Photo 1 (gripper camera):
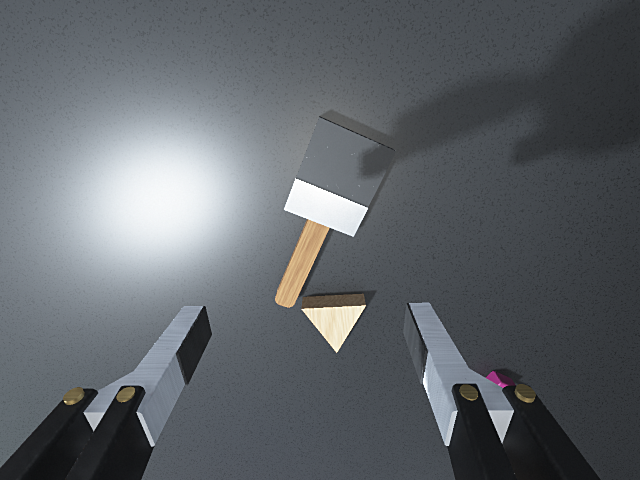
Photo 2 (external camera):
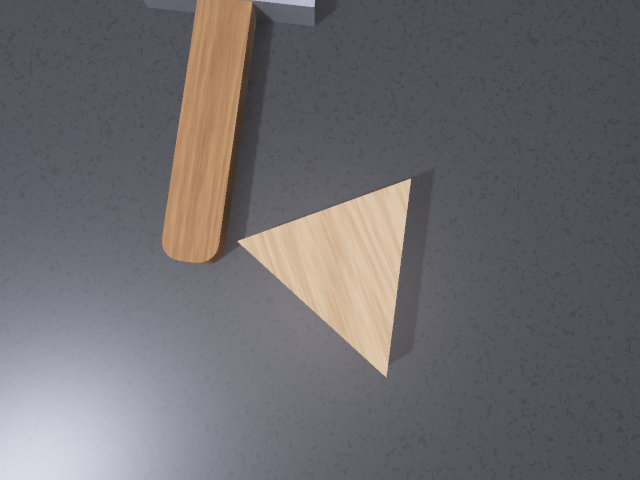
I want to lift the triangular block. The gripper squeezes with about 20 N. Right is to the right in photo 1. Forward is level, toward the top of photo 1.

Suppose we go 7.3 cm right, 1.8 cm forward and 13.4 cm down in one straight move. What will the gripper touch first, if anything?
The paintbrush
